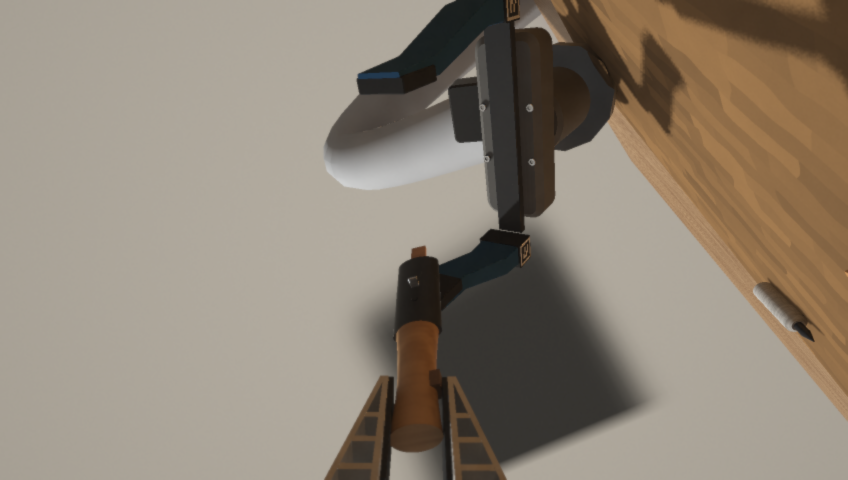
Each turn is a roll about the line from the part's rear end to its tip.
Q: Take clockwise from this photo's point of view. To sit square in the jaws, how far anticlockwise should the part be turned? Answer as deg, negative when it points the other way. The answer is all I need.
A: -16.4
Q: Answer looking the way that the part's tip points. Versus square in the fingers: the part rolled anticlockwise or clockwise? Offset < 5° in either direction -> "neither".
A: Anticlockwise
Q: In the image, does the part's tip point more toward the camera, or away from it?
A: Away
